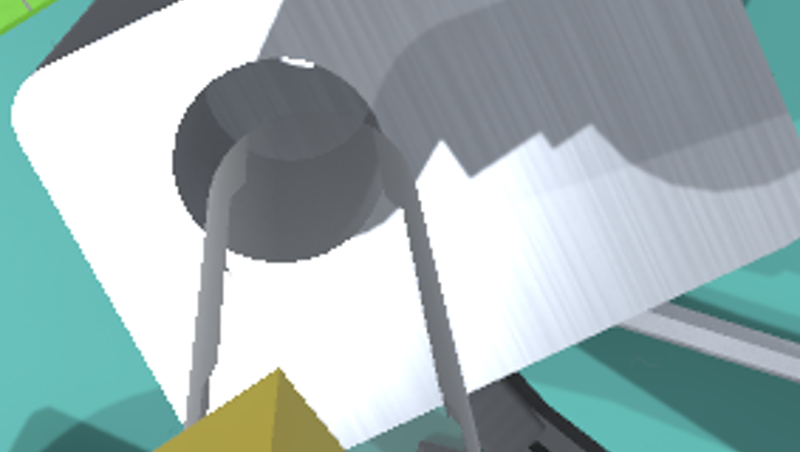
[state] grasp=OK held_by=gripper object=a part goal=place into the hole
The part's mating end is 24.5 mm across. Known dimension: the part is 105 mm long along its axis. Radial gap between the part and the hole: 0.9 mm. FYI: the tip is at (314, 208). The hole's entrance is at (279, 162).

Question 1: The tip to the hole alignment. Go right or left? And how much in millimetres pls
Left, 4.5 mm

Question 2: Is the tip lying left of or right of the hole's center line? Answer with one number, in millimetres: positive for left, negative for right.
-4.5

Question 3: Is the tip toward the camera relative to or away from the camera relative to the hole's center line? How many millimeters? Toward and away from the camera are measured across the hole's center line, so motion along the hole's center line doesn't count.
Away, 1.7 mm

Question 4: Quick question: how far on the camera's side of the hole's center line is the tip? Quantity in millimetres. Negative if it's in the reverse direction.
-1.7

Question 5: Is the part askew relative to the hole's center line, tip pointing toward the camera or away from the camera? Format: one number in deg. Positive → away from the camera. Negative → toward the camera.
-4

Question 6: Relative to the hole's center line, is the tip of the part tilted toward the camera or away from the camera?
Toward
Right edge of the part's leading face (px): (408, 214)
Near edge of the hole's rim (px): (287, 58)
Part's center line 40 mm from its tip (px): (324, 371)
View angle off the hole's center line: 16°
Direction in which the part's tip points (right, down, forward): [-0.09, -0.34, 0.93]
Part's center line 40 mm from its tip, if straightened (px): (308, 341)
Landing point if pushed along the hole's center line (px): (315, 179)
